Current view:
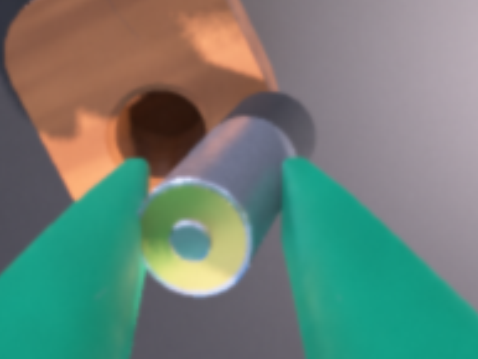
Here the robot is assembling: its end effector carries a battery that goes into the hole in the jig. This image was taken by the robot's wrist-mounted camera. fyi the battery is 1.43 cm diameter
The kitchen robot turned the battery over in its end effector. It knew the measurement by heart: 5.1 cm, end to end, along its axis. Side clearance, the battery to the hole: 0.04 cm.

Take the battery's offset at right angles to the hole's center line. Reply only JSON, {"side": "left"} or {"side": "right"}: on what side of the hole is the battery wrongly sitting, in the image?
{"side": "right"}
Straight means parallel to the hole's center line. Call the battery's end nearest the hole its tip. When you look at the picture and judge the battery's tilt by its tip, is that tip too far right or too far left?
The tip is too far right.
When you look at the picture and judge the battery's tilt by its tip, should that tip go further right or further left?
The tip should go further left.
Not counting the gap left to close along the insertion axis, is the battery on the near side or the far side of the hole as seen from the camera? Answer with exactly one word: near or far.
near
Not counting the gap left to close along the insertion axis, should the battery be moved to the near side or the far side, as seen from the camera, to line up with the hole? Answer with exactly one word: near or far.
far
